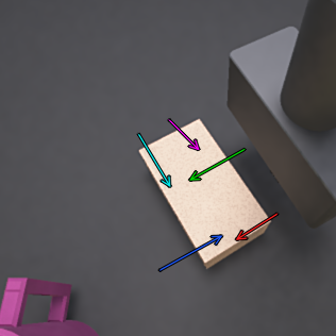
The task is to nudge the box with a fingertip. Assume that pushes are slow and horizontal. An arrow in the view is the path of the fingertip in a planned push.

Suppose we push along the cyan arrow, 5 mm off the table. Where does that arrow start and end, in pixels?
From (138, 134) to (169, 185)

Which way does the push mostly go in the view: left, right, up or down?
down

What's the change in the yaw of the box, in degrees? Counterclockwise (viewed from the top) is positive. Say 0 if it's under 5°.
13
